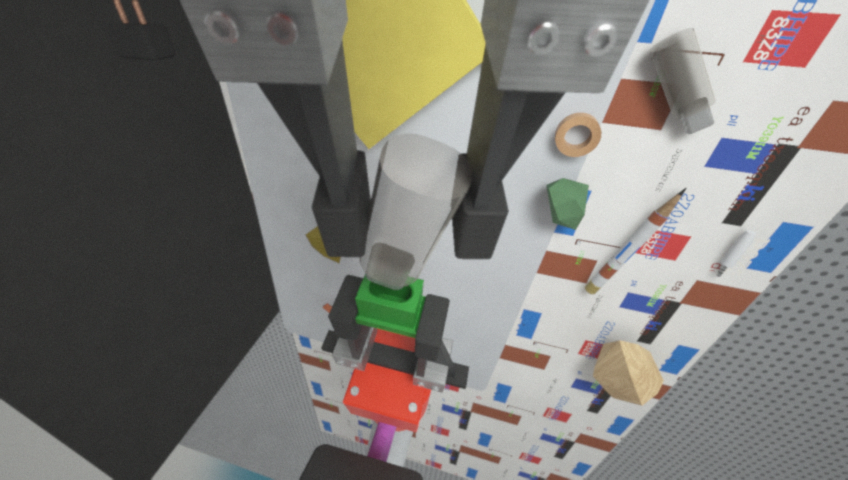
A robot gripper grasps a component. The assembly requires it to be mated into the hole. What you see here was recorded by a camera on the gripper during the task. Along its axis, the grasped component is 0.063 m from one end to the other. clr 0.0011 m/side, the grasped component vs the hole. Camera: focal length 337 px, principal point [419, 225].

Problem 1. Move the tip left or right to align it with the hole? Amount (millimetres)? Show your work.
Tip at [384, 278], hole at [390, 288]
Gap along the axis ≈ 7.3 mm
Pushed straight in, it lands at [385, 287]
Its miss has a component of 4.7 px left
Scale that way ≈ 2.52 px/mm
Offset = 4.7 / 2.52 = 1.9 mm
Answer: right, 1.9 mm
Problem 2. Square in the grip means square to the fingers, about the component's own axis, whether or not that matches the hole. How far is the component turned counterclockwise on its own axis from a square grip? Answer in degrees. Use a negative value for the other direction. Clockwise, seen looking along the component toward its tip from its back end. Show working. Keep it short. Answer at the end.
Across its tip, its midline runs from [366, 271] to [402, 284]
Square in the fingers, that would run from [365, 276] to [403, 280]
So it's rolled about 15° clockwise
Answer: -15
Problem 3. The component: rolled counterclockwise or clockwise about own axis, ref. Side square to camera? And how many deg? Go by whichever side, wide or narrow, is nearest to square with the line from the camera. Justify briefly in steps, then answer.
Across its tip, its midline runs from [366, 271] to [402, 284]
Square to the camera, that would run from [366, 271] to [402, 284]
So it's rolled about 0°
Answer: 0°
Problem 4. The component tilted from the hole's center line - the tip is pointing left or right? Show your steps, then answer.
Tip at [384, 278]
50 mm back along its center line: [414, 198]
If it were straight, that would be at [375, 186]
The difference has a component of 37.9 px right
At about 3.78 px/mm, that's 37.9 / 3.78 = 10.0 mm
Its back end leans asin(10.0 / 50) = 12° that way, so its tip points left
Answer: left
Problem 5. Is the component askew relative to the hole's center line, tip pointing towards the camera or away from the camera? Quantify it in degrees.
away, 5°
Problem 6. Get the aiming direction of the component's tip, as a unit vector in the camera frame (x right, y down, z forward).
[-0.24, 0.55, 0.80]
